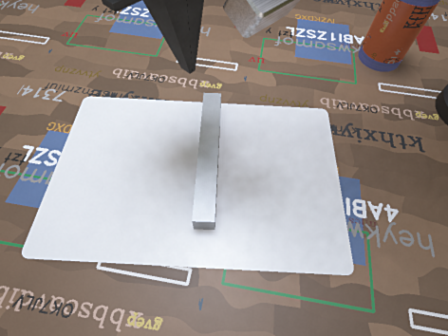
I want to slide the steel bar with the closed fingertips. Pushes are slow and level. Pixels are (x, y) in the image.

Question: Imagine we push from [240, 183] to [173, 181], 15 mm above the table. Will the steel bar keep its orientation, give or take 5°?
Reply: No.
